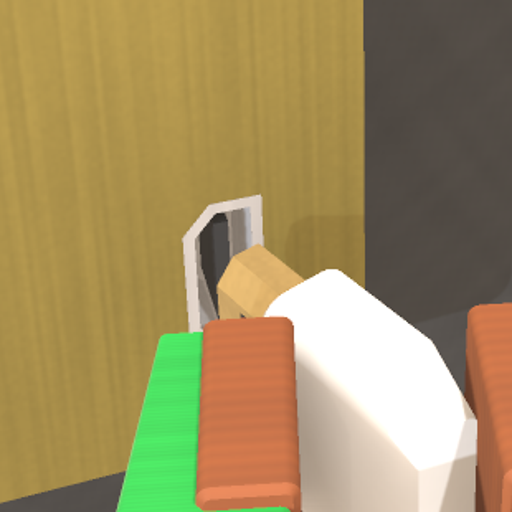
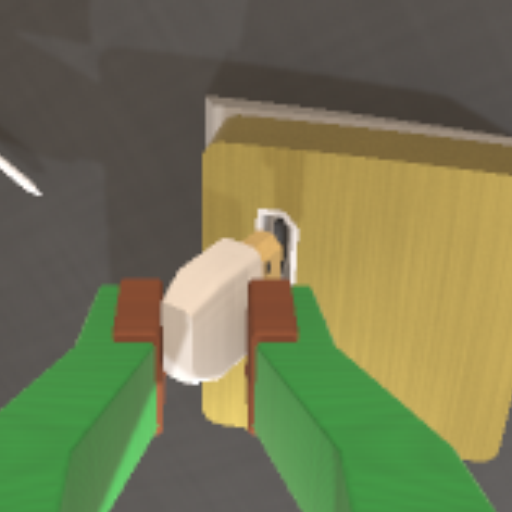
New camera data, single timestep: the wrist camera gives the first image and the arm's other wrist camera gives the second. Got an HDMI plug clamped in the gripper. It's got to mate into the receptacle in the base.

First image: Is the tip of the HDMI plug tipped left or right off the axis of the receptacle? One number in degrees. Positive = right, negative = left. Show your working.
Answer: Tip at (240, 318)
20 mm back along its center line: (391, 453)
If it were straight, that would be at (303, 499)
The difference has a component of 99.9 px right
At about 13.51 px/mm, that's 99.9 / 13.51 = 7.4 mm
Its rear end leans asin(7.4 / 20) = 22° that way, so its tip points left
Answer: -22
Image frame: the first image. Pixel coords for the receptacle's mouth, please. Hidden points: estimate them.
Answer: (225, 278)
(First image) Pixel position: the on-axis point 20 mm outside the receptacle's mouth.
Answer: (283, 443)
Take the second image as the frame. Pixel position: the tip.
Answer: (270, 267)
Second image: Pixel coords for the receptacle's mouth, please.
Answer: (276, 253)
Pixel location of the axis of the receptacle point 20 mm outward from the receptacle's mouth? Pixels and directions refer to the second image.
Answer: (253, 314)
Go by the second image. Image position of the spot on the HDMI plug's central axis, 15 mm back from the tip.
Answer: (219, 309)
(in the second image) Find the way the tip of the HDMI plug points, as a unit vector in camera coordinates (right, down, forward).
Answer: [0.58, -0.47, 0.67]
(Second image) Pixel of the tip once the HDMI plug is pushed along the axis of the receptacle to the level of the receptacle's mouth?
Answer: (275, 252)
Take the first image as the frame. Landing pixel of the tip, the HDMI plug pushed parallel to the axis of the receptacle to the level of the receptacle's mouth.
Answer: (226, 279)
